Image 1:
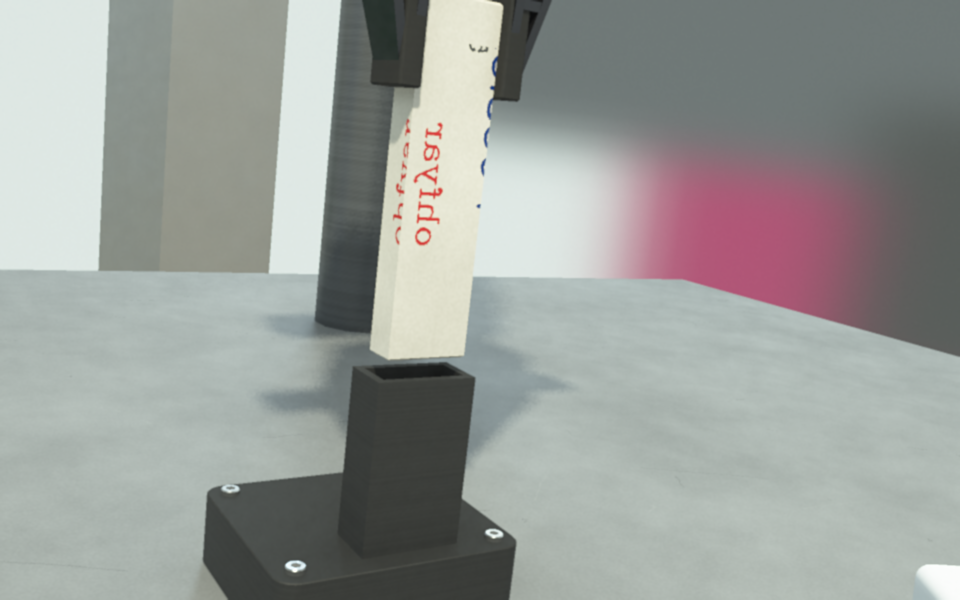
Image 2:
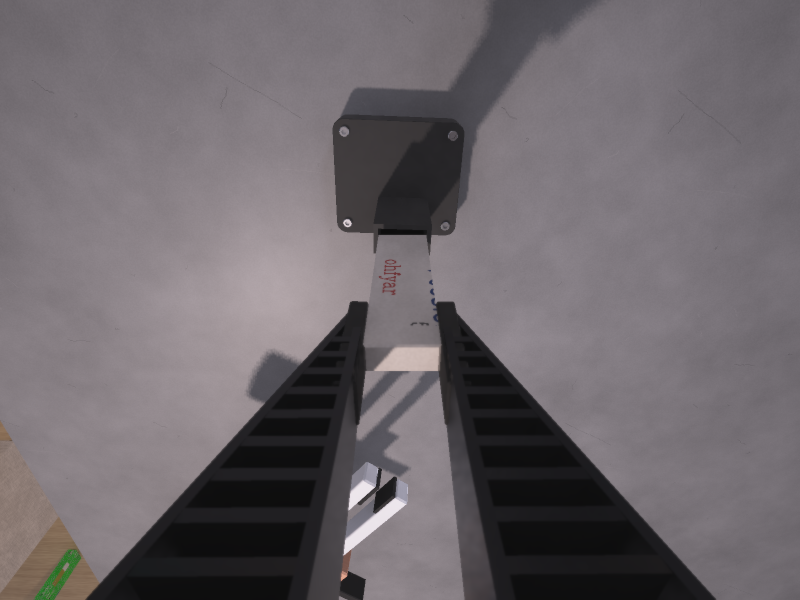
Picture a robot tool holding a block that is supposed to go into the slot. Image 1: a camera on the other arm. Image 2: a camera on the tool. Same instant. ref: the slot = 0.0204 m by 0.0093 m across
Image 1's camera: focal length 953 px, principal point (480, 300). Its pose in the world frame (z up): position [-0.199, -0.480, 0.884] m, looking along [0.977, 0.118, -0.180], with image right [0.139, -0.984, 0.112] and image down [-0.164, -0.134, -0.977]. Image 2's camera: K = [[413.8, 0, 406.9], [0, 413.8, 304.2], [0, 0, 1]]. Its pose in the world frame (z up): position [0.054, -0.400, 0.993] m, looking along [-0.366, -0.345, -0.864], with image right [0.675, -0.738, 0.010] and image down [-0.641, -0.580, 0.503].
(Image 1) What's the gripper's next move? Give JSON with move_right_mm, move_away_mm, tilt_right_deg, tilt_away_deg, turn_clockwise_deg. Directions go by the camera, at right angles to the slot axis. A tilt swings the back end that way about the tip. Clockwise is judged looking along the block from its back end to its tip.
{"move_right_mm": -0.2, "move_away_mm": 0.2, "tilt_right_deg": 0, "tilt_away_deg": 0, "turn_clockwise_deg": 2}
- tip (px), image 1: (417, 354)
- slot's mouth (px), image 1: (414, 371)
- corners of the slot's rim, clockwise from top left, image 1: (364, 368), (443, 364), (463, 375), (383, 379)
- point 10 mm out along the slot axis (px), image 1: (419, 328)
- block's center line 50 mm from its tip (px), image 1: (440, 130)
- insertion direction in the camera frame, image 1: [-0.11, 0.98, 0.18]
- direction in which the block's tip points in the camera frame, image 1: [-0.11, 0.98, 0.18]
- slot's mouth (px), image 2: (402, 239)
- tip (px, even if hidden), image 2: (402, 244)
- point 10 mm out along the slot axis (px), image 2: (402, 249)
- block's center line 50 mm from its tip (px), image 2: (402, 304)
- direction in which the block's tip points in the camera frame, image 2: [-0.01, -0.50, 0.86]
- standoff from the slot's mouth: 4.1 mm
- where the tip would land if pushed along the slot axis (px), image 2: (402, 240)
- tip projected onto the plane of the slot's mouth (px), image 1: (415, 372)
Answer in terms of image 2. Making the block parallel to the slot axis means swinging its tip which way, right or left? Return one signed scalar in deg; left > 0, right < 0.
0.0
